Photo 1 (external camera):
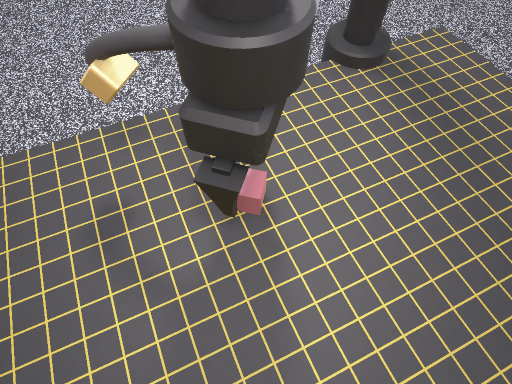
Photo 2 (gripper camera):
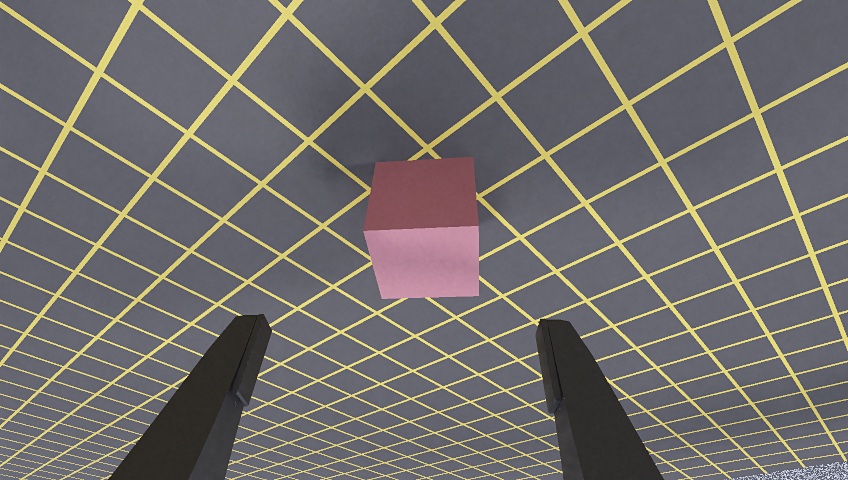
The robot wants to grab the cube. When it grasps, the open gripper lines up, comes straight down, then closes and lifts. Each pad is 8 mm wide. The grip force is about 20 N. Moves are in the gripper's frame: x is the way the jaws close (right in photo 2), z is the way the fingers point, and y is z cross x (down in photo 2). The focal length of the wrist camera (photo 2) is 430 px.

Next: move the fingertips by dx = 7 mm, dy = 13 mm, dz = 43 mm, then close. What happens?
It's held firmly, and lifts cleanly.

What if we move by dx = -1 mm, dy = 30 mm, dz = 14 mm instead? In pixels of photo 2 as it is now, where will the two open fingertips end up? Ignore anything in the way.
[302, 334] and [513, 338]

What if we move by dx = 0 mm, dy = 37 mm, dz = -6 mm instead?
[295, 402] and [520, 407]
